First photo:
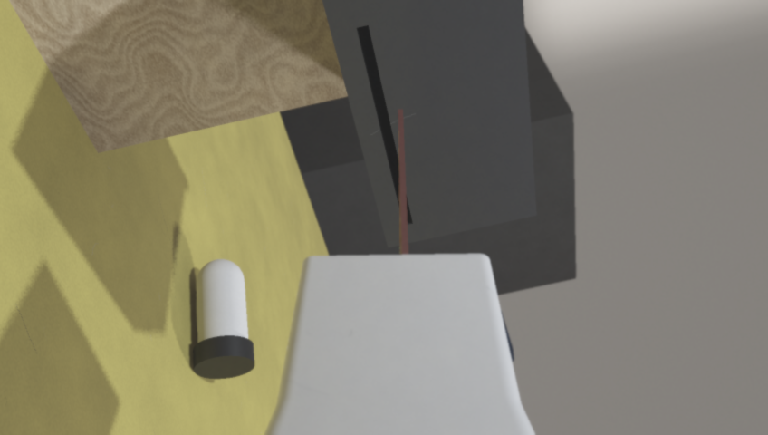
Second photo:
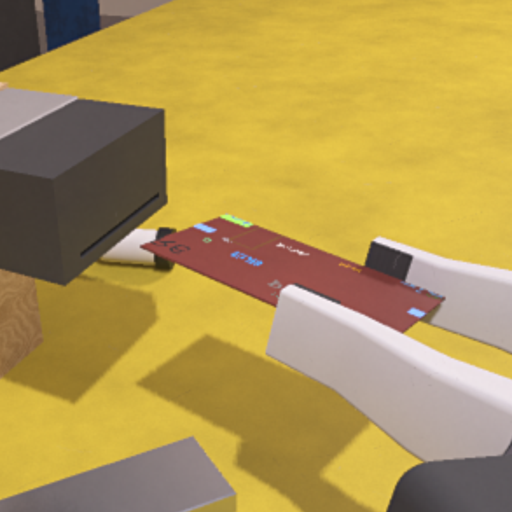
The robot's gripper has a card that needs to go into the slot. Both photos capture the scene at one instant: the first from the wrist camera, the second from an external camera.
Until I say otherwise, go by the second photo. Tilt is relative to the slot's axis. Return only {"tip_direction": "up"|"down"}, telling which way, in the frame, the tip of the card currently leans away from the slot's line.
{"tip_direction": "up"}
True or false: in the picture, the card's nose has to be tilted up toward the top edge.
False
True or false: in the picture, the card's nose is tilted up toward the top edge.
True
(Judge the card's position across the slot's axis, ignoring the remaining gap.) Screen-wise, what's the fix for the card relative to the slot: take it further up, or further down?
Take it further down on the screen.
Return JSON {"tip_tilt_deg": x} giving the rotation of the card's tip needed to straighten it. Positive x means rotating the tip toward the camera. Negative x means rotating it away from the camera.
{"tip_tilt_deg": 6}
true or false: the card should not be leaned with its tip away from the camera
true
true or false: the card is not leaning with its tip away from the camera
false
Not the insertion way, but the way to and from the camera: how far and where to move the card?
6.6 mm closer to the camera
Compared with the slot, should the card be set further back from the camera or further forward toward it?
Further forward
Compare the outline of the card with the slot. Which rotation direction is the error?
Clockwise
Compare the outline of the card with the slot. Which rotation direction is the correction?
Counterclockwise
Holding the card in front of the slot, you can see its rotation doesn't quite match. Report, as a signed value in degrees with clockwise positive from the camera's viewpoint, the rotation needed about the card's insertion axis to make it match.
-10 degrees
